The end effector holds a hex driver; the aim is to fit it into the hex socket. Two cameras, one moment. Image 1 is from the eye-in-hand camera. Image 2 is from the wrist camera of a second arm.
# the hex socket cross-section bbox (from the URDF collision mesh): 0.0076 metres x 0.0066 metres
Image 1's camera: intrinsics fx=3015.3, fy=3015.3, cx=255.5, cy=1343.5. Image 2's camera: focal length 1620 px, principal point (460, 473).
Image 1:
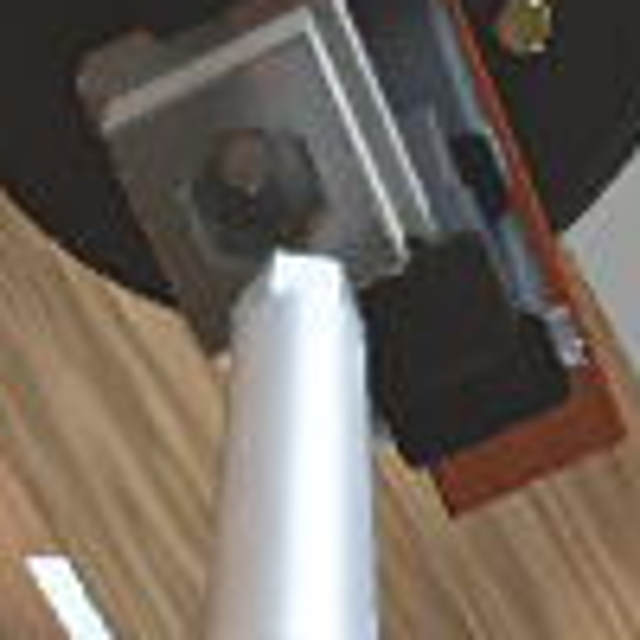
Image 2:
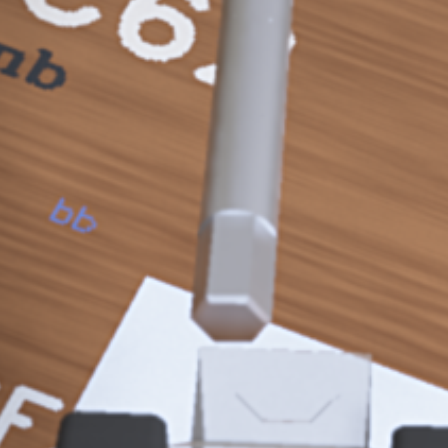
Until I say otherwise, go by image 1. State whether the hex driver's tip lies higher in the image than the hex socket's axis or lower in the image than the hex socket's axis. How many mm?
4.5 mm lower
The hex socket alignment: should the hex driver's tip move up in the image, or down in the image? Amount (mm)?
4.5 mm up
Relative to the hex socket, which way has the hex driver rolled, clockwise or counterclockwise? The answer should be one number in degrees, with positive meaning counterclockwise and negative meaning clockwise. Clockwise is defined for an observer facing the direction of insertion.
-3
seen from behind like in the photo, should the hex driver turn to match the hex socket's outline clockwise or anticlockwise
anticlockwise
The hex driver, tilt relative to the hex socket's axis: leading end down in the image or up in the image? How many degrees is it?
0°
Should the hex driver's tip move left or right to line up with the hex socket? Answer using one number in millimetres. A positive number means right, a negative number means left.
-2.5
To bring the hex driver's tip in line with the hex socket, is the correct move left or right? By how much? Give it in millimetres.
2.5 mm left
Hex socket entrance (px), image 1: (255, 201)
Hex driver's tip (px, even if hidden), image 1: (298, 312)
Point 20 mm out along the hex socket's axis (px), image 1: (252, 281)
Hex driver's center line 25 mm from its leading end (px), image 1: (295, 436)
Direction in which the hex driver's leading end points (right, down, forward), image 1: [0.02, -0.53, 0.85]
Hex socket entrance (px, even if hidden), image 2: (285, 393)
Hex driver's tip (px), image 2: (230, 323)
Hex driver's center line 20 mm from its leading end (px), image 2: (244, 159)
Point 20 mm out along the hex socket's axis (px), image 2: (295, 219)
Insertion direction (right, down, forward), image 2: [0.02, 0.83, -0.56]
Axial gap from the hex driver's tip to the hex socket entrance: 7.1 mm
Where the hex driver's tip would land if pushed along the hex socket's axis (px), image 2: (224, 388)
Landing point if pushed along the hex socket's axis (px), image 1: (298, 283)
